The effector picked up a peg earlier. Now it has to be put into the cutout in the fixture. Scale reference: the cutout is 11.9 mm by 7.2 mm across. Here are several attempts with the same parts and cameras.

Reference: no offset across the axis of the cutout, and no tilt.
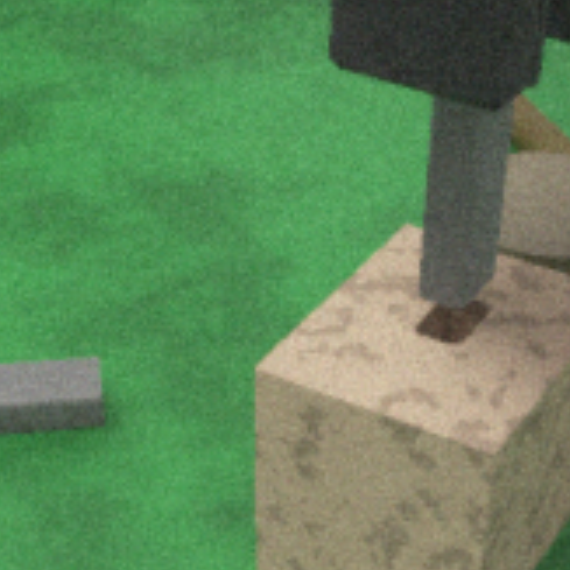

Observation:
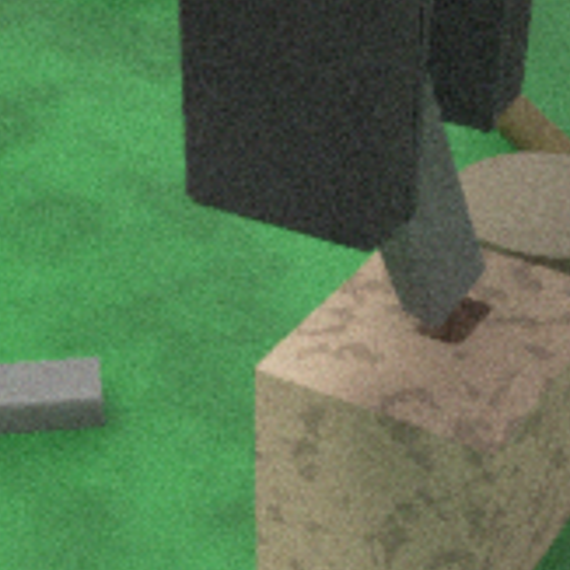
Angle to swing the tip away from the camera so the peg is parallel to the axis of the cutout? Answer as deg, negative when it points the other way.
-26

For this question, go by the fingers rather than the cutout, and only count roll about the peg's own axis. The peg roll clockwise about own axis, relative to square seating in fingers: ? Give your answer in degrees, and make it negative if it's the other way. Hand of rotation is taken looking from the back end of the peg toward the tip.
17

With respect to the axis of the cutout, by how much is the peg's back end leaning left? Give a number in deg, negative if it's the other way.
13

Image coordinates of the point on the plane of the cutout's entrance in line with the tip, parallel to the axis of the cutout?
[440, 320]

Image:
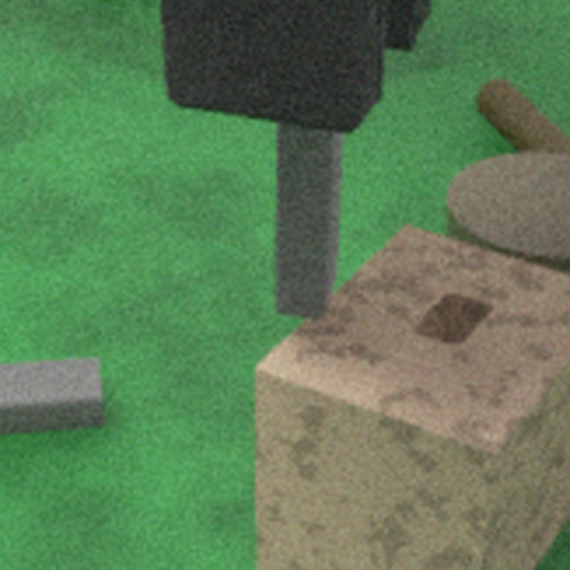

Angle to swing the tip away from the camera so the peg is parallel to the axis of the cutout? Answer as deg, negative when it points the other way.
-4

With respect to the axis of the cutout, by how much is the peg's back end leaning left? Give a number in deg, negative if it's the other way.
-1

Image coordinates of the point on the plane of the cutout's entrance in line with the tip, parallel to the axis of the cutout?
[305, 319]

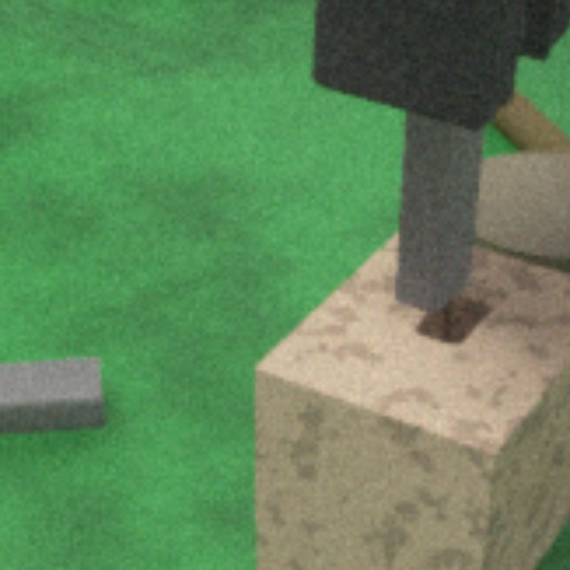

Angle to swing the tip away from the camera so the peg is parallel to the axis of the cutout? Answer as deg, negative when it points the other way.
0

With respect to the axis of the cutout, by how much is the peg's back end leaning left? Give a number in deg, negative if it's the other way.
0

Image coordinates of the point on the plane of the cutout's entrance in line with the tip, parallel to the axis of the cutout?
[432, 289]

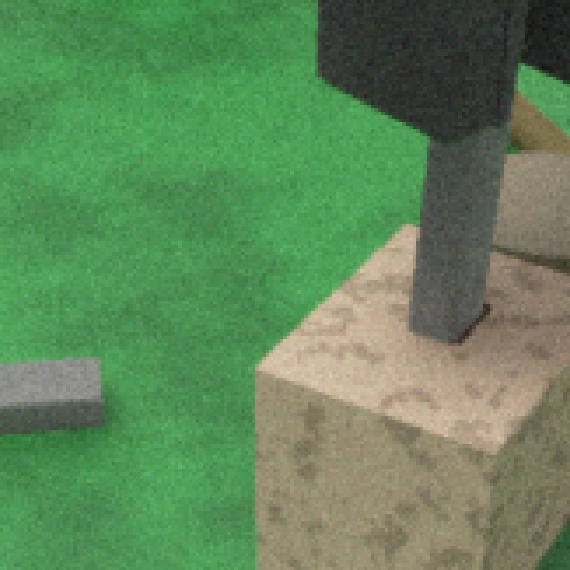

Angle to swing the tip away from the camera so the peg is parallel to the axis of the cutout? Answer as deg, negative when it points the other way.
3

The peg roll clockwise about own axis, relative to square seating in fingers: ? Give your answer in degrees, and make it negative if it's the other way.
-19

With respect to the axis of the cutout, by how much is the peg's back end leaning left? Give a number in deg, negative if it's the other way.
-2

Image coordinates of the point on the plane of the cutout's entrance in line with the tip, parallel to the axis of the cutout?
[444, 326]

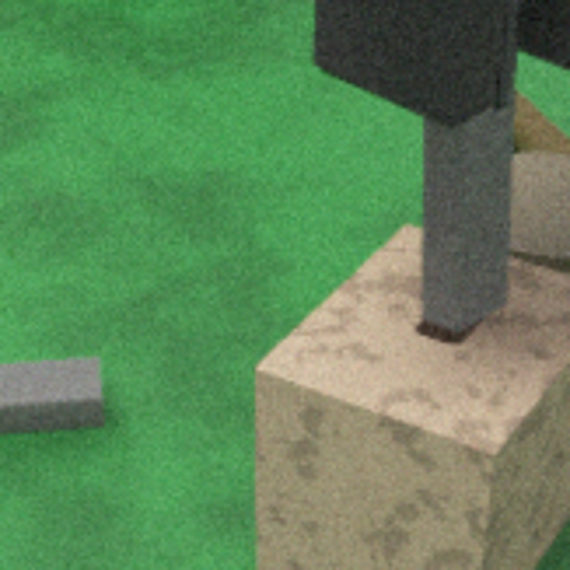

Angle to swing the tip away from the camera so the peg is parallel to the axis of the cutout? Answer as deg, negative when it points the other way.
7

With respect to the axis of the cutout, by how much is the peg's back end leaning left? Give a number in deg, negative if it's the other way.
4

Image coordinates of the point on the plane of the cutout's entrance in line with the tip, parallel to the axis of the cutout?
[463, 321]

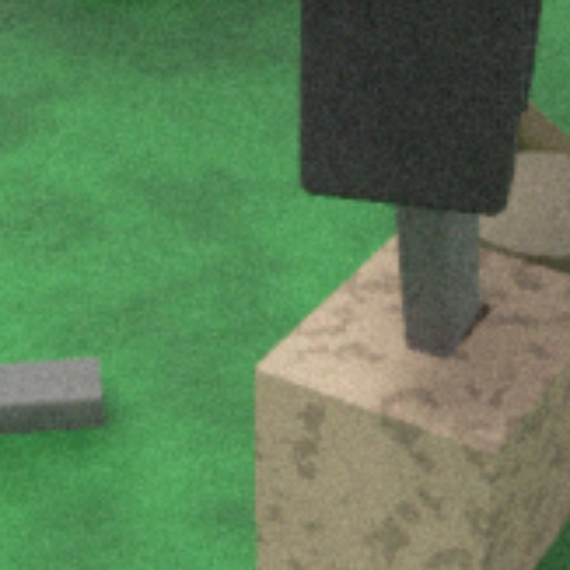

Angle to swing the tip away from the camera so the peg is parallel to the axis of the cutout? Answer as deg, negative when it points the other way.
-12

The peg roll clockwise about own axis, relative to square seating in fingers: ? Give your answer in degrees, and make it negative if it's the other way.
16

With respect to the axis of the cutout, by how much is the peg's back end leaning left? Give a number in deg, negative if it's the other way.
6

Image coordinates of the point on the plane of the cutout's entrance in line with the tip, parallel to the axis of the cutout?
[442, 333]

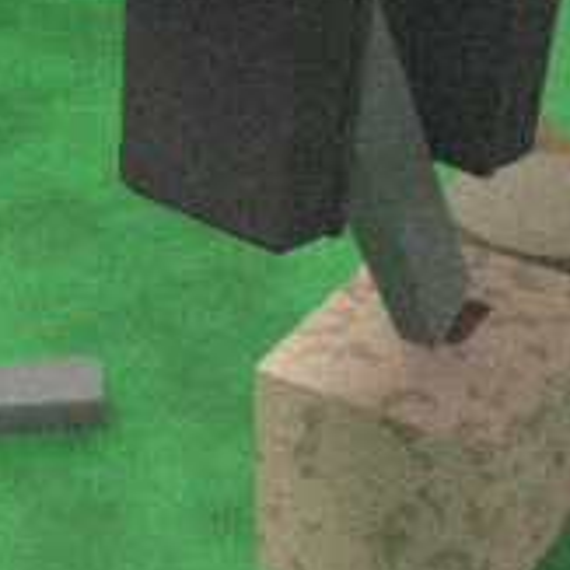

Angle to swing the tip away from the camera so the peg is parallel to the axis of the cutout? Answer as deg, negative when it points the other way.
-29

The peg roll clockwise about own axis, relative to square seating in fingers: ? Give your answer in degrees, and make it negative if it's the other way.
-12

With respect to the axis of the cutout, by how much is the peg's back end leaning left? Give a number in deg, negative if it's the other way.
13

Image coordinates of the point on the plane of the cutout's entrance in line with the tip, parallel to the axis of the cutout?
[431, 334]
